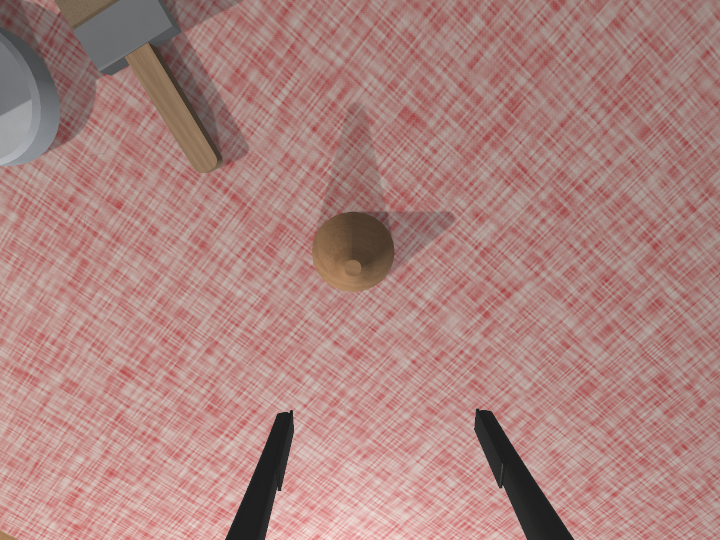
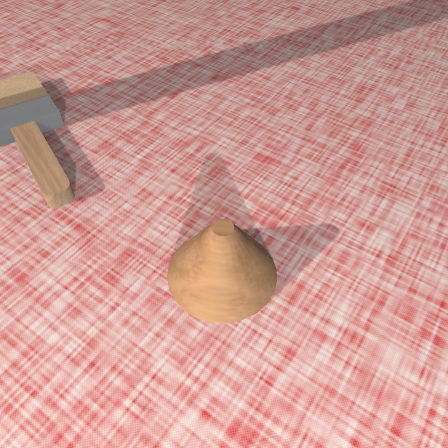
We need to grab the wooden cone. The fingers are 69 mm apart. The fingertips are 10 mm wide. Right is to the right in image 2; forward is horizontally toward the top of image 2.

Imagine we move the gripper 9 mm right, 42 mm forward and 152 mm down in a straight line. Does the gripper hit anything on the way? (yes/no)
yes
